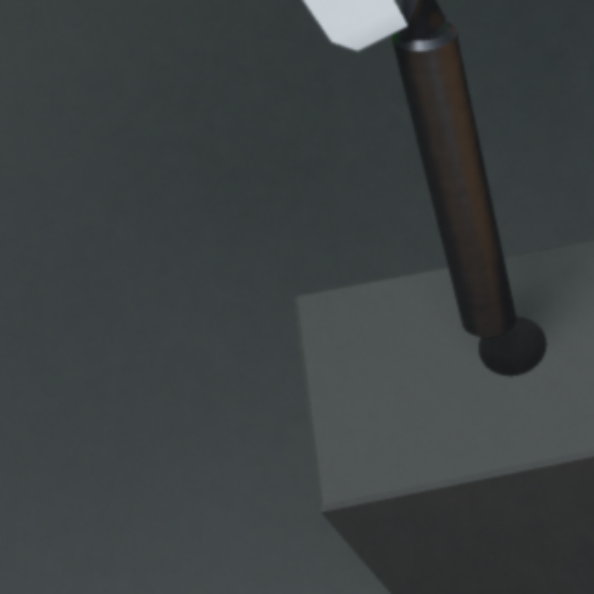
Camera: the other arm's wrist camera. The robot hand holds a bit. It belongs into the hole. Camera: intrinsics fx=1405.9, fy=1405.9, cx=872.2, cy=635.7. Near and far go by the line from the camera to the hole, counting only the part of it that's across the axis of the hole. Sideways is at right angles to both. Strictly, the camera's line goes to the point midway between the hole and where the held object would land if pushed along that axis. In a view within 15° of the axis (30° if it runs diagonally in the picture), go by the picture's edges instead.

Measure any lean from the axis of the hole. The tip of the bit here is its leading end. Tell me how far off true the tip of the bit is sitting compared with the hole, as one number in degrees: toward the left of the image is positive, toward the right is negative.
8.9°

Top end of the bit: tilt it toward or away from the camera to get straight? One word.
toward

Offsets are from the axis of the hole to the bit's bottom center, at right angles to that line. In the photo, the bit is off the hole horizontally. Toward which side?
The left side

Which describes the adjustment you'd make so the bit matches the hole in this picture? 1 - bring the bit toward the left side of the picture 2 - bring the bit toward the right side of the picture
2

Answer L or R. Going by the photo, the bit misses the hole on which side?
L
